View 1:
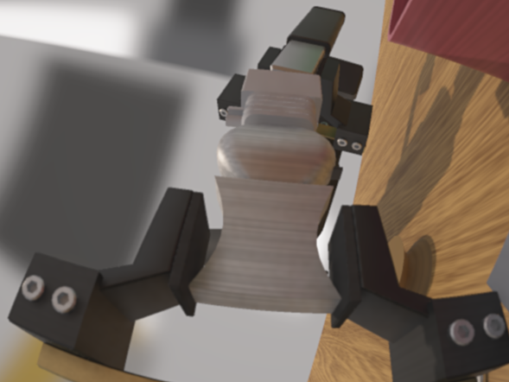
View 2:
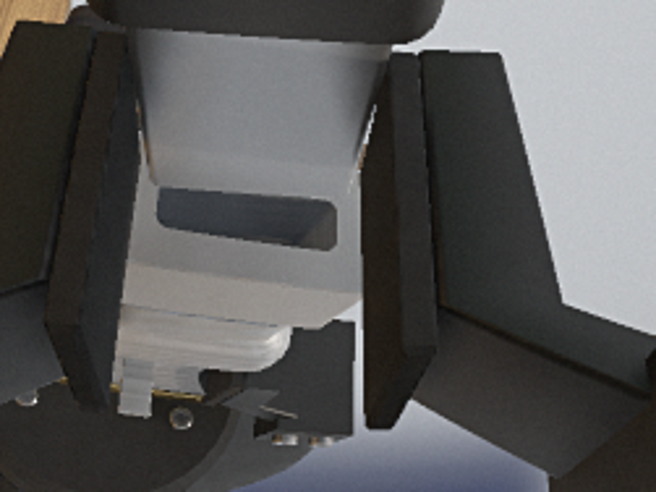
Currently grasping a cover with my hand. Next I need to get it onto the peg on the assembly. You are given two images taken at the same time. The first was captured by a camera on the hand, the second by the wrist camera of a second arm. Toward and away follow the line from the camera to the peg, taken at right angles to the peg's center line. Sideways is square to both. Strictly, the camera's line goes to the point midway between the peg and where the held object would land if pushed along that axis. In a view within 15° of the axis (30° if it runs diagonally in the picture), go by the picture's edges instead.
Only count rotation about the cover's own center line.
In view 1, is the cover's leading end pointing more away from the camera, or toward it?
away
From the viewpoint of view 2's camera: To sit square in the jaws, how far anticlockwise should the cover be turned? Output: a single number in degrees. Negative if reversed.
0
